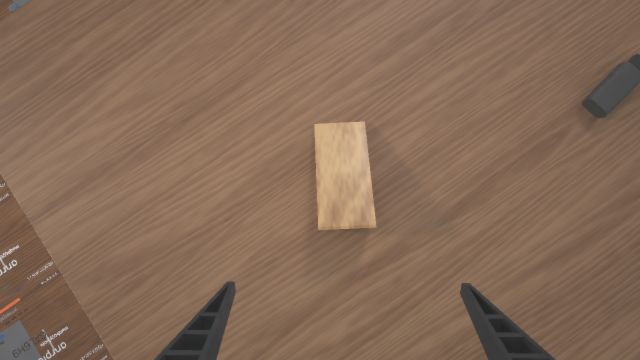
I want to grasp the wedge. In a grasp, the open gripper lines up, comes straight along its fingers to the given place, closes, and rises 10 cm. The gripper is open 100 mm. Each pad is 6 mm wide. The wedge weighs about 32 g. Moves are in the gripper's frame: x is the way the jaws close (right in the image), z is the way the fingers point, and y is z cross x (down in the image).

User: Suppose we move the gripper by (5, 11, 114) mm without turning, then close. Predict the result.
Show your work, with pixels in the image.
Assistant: Open fingertips: (278, 193) and (411, 193)
Their height above the table: 5 mm
Way in: clear.
The fingers overlap it by 28 mm from their tips.
Width at the pads: 39 mm
Once gripped, the pads press on it head-on.
Weight: about 32 g
Center of mass: (343, 187)
The pads can hold that.
Answer: It's held firmly, and lifts cleanly.
